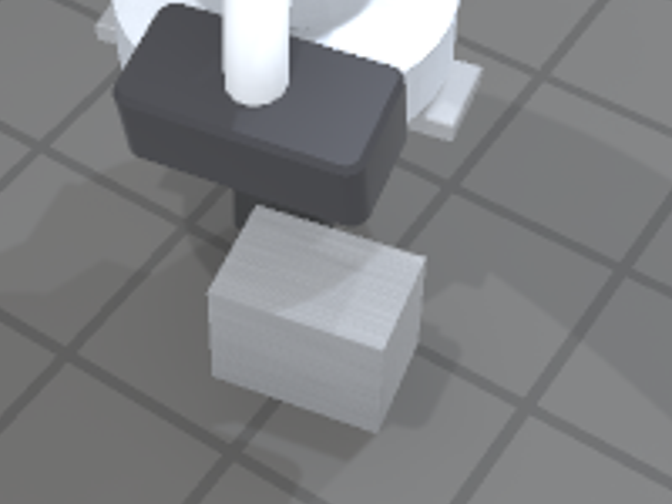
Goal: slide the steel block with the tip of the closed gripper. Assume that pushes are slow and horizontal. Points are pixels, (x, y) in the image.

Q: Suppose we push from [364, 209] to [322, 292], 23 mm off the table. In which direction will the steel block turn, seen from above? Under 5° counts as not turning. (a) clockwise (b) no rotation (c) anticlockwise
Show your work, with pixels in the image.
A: In the image, it goes mostly down.
The center of mass is at [316, 318]. Projected to the push's height, it's at [316, 309].
The push's line passes through the center of mass.
Pushing down, through the center of mass, slides it with almost no turn.
Answer: b
